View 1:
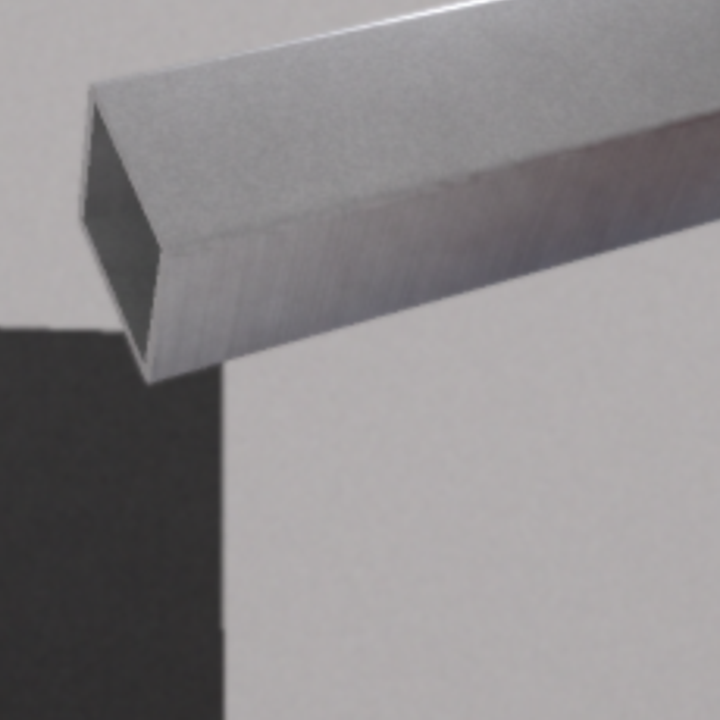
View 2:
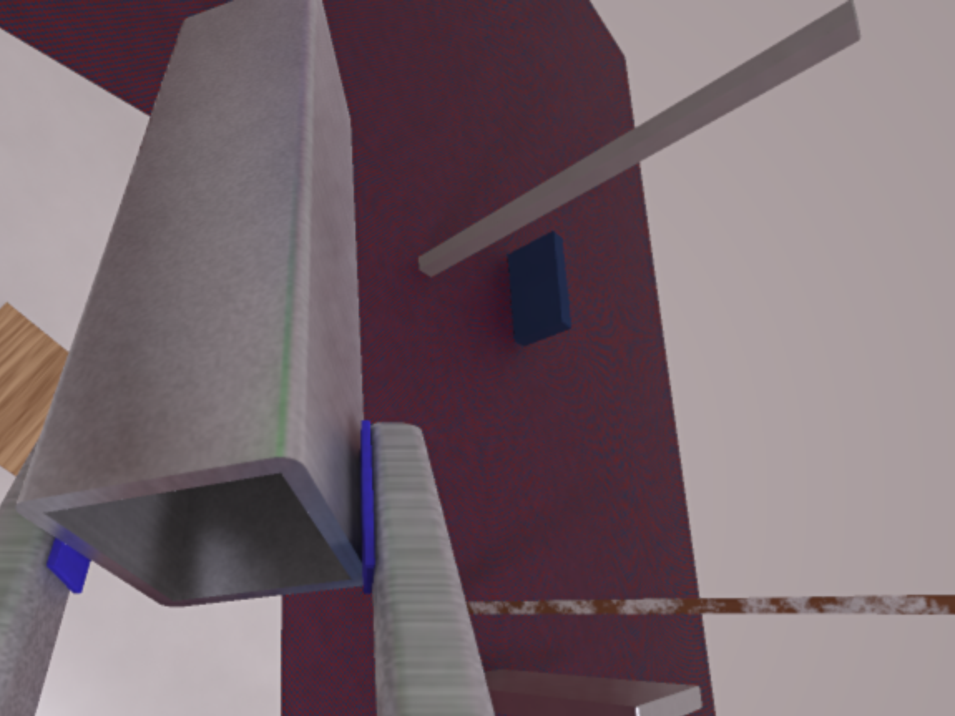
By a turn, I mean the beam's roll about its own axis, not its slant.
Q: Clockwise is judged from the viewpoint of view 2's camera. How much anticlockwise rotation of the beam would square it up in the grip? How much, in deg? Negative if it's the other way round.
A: -15.3
